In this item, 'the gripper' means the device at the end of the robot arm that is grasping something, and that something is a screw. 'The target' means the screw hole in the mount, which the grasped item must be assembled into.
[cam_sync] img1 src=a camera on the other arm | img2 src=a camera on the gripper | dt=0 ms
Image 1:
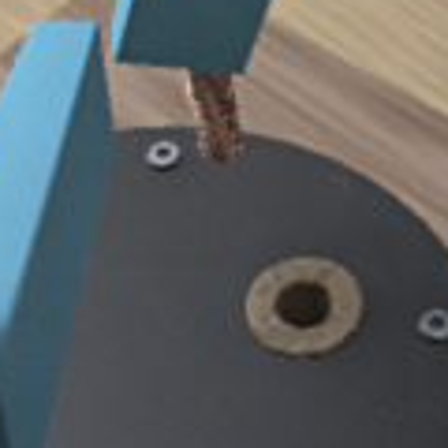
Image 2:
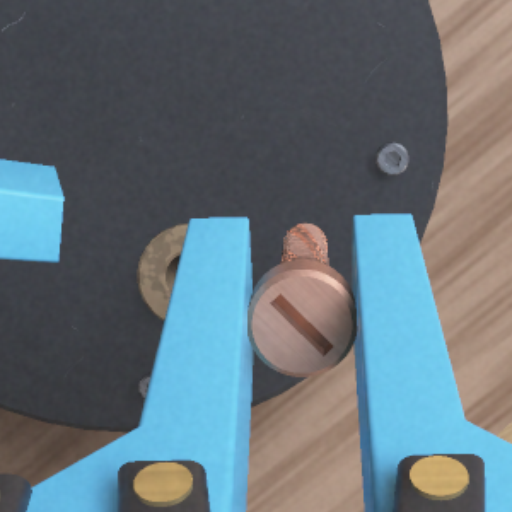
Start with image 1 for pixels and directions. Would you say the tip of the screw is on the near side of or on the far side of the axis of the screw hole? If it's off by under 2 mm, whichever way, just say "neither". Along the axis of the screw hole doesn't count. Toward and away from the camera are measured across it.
Far side
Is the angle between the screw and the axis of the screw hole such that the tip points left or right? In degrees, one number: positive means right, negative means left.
3
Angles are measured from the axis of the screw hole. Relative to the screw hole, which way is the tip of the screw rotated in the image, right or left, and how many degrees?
Right, 3 degrees
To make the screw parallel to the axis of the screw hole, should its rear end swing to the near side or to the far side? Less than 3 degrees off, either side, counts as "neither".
neither
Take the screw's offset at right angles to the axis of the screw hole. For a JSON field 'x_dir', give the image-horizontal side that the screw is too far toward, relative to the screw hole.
left
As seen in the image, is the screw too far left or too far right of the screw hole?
Too far left
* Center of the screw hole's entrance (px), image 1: (304, 303)
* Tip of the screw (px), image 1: (221, 147)
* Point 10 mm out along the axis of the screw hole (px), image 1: (302, 260)
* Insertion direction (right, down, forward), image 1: [-0.01, 0.67, 0.74]
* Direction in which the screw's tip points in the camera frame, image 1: [0.04, 0.66, 0.75]
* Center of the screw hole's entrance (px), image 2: (191, 278)
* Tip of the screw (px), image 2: (305, 244)
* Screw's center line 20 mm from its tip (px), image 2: (304, 277)
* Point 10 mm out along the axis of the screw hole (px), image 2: (184, 297)
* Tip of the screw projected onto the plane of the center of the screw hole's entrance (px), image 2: (305, 219)
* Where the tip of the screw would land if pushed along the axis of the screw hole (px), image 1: (230, 213)
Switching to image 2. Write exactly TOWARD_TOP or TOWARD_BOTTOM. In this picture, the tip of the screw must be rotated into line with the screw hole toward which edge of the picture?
TOWARD_TOP
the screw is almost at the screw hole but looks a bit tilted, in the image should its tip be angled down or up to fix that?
its tip should be angled up.
